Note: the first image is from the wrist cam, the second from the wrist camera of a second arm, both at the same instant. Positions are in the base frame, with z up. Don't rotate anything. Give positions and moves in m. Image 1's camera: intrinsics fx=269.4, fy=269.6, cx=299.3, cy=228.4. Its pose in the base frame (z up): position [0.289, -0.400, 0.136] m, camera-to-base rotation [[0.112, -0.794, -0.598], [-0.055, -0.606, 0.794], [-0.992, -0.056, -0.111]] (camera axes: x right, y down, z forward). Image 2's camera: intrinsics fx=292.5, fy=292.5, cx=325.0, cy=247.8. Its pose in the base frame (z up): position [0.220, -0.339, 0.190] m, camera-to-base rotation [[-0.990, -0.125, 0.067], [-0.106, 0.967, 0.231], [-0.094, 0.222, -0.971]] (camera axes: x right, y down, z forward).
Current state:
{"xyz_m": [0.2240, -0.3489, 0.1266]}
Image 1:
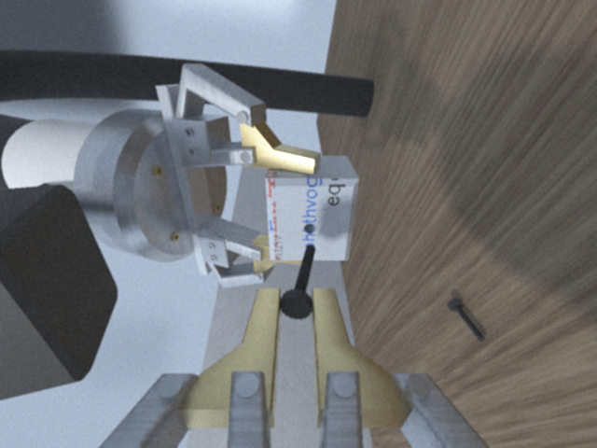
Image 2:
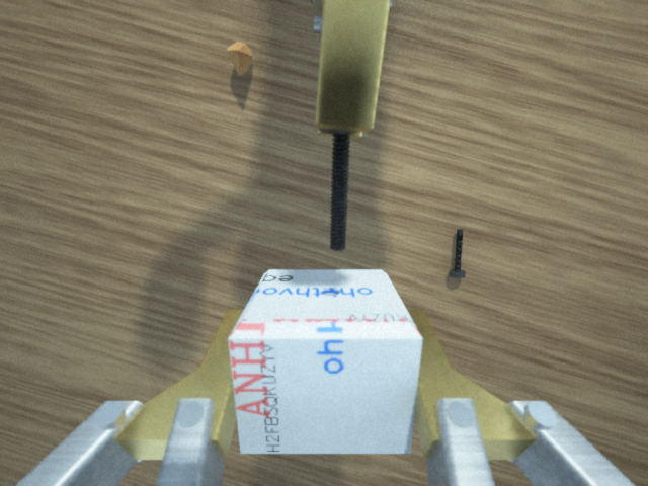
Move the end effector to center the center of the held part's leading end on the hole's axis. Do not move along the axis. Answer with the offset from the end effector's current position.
[0.0017, 0.0002, 0.0002]
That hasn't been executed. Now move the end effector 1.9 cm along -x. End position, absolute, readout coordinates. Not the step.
[0.2050, -0.3489, 0.1266]
